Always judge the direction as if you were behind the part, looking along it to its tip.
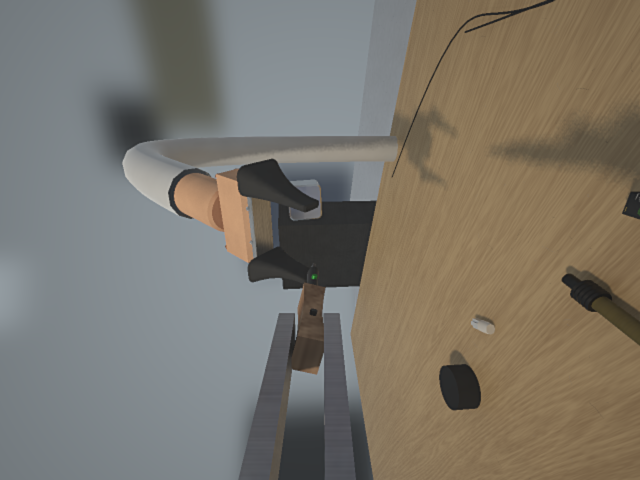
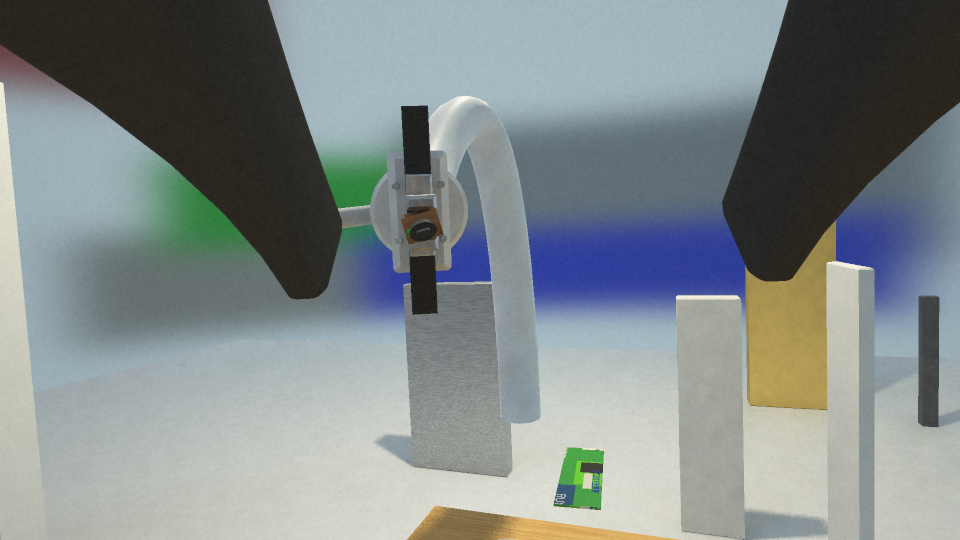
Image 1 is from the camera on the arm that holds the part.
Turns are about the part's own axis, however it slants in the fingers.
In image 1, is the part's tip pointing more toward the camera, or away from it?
away
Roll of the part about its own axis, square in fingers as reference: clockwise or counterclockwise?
clockwise
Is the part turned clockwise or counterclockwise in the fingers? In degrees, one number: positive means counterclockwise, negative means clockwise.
-14
